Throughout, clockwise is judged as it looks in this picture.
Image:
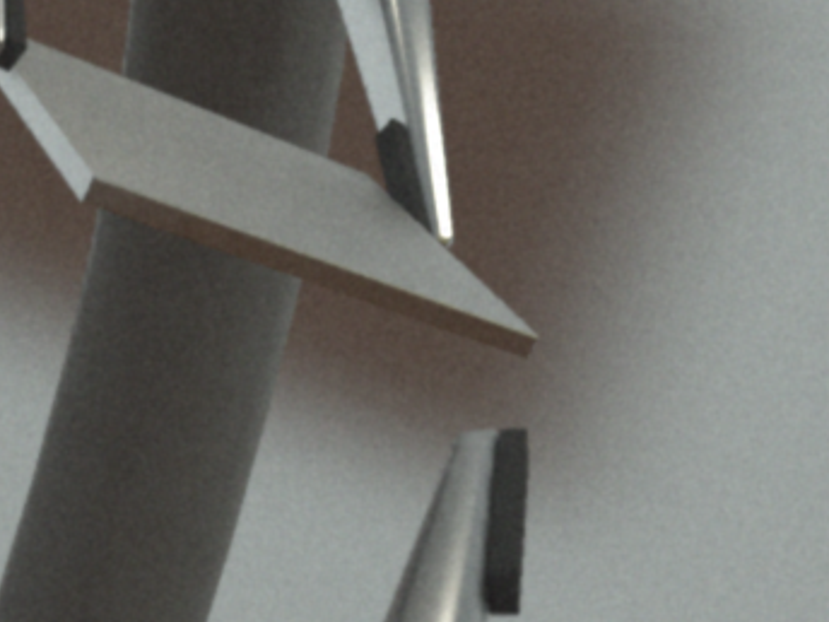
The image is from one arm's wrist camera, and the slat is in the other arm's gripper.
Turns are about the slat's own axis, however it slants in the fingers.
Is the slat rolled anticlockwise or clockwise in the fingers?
Anticlockwise
